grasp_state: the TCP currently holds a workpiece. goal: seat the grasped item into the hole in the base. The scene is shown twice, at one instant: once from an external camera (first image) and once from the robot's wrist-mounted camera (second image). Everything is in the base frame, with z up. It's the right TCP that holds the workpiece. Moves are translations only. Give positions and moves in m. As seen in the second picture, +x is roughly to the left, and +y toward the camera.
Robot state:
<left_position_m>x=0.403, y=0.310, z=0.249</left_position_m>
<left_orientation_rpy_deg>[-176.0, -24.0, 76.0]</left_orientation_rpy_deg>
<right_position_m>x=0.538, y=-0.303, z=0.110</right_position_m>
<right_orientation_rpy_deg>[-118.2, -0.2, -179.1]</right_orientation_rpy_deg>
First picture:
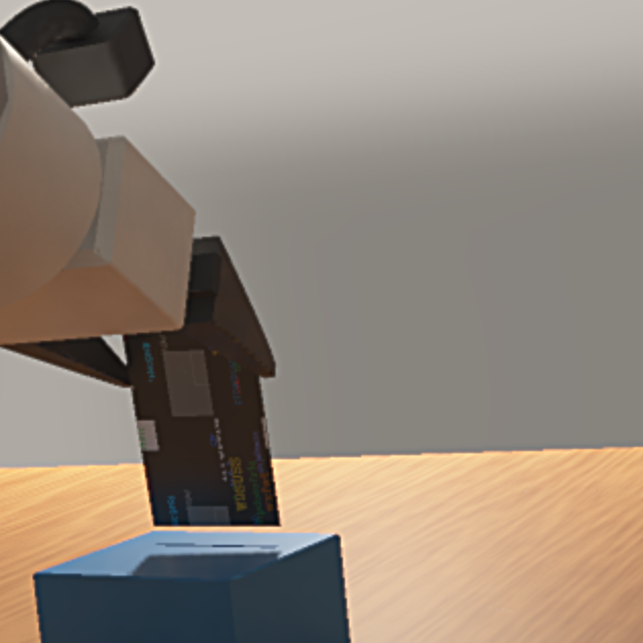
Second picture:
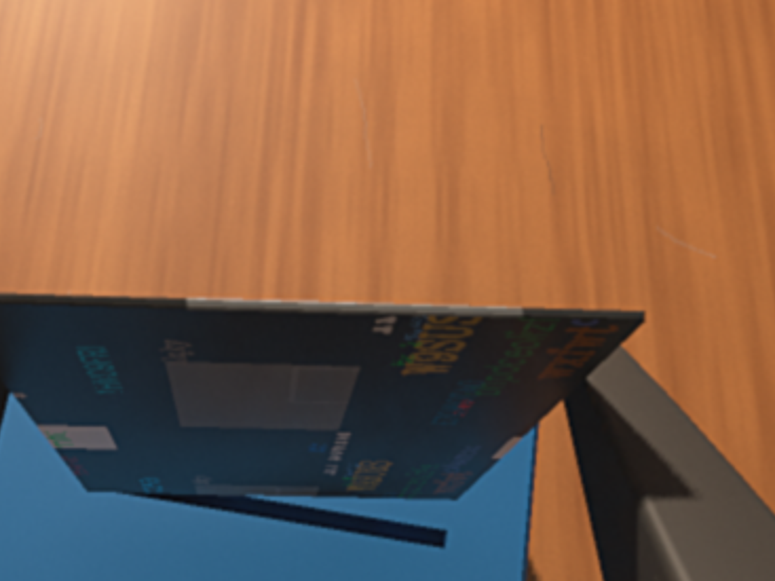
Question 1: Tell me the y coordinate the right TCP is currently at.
-0.303
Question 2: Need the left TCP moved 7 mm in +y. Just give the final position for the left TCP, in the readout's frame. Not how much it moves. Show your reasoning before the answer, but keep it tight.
Now at x=0.403, y=0.310, z=0.249
Move by x=0.000, y=0.007, z=0.000
x: 0.403 + 0.000 = 0.403
y: 0.310 + 0.007 = 0.317
z: 0.249 + 0.000 = 0.249
Answer: x=0.403, y=0.317, z=0.249
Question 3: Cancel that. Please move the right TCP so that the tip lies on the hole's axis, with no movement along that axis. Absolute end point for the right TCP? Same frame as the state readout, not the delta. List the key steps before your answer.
Now at x=0.538, y=-0.303, z=0.110
Move by x=0.001, y=0.000, z=0.000
x: 0.538 + 0.001 = 0.539
y: -0.303 + 0.000 = -0.303
z: 0.110 + 0.000 = 0.110
Answer: x=0.539, y=-0.303, z=0.110
